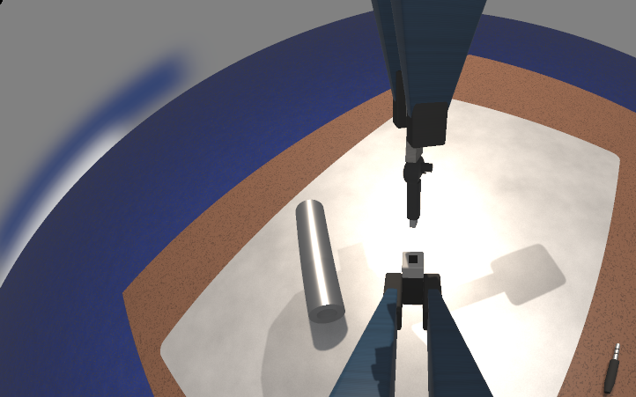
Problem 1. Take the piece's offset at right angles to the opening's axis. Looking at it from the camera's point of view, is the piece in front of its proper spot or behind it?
behind

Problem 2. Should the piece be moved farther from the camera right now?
No

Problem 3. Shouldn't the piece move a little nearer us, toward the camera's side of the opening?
Yes

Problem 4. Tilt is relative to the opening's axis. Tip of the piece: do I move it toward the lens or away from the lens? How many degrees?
Away from the lens, 2.7°

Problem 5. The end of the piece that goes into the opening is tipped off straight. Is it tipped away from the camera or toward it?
toward

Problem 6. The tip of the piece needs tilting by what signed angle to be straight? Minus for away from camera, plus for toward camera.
-2.7°

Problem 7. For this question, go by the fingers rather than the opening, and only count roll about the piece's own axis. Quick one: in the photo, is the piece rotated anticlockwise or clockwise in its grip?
It's rotated clockwise in its grip.

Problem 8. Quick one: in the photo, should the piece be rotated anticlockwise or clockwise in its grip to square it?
It should be rotated anticlockwise in its grip.
